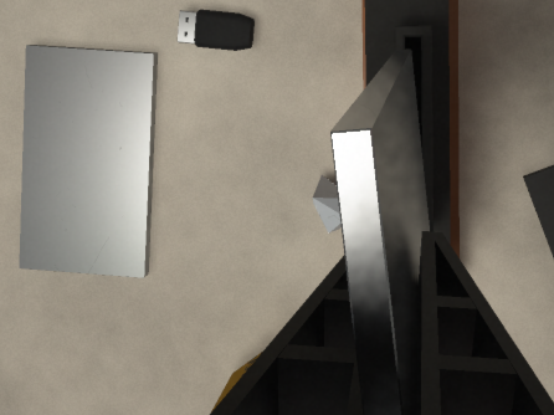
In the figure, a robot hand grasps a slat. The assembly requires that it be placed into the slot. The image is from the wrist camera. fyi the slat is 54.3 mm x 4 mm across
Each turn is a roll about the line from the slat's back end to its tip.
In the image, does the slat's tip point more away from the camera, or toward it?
Away
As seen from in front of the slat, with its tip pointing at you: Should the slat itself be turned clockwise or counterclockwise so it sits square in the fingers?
Counterclockwise
